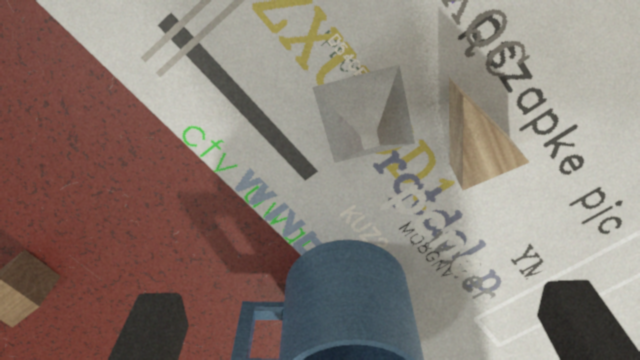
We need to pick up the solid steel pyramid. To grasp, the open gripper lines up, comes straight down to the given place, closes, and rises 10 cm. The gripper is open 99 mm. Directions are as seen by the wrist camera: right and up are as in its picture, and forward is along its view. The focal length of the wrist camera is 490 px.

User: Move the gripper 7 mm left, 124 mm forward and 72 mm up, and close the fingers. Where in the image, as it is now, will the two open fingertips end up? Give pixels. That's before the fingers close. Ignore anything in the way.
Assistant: (236, 114) and (421, 106)

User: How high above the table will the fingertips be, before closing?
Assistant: 19 mm

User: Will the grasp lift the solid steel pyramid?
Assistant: No.
